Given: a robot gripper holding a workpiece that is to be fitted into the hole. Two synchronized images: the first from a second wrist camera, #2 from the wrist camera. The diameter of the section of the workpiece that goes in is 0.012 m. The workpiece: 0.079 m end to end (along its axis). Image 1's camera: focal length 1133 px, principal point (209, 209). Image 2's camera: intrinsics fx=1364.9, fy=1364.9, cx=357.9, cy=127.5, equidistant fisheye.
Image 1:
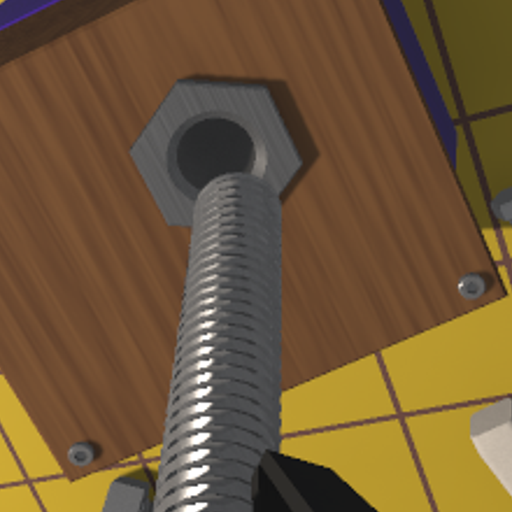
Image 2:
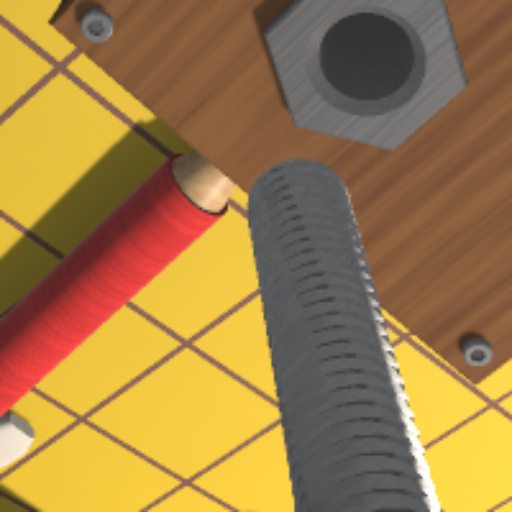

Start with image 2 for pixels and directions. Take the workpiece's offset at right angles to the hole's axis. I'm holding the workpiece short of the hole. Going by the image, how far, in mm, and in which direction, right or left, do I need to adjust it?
6.3 mm, right
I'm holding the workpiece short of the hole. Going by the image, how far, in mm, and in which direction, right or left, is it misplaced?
6.3 mm, left
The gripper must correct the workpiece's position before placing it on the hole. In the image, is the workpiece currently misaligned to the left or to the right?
To the left
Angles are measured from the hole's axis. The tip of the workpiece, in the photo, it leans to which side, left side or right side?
left
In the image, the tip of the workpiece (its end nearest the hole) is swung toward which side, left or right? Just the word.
left
